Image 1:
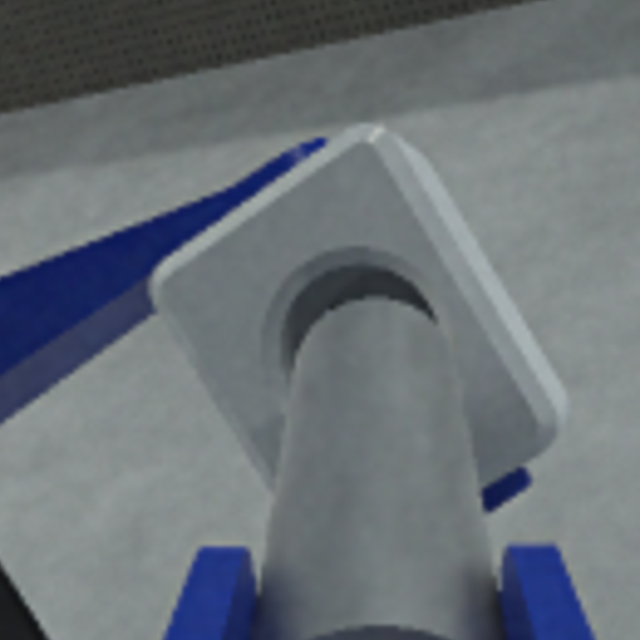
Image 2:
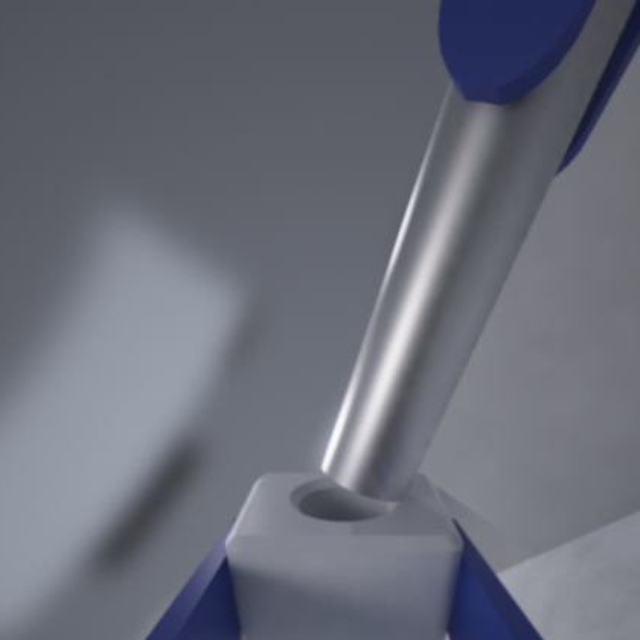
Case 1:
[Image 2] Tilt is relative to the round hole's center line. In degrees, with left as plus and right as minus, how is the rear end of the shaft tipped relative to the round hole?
-19.4°
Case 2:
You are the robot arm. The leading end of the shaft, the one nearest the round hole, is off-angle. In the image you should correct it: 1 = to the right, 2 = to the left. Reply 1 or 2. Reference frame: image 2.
1
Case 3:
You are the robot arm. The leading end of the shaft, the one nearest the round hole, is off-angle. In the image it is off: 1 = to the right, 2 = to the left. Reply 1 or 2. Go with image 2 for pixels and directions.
2
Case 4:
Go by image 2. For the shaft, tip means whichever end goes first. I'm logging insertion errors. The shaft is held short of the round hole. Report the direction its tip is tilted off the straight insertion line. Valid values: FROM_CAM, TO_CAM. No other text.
TO_CAM
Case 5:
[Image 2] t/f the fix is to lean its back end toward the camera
true
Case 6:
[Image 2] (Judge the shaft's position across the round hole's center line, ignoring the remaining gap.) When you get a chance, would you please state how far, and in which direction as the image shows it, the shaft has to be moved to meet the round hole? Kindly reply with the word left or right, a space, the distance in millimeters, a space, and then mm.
left 5 mm
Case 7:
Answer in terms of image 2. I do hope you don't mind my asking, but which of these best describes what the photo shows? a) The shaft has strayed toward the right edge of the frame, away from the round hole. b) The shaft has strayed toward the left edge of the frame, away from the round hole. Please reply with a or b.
a
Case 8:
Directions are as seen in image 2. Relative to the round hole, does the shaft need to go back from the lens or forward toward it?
Forward toward the lens, 1 mm.
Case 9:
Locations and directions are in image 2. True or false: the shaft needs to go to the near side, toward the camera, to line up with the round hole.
True
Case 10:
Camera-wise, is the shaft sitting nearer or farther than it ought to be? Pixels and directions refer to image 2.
farther
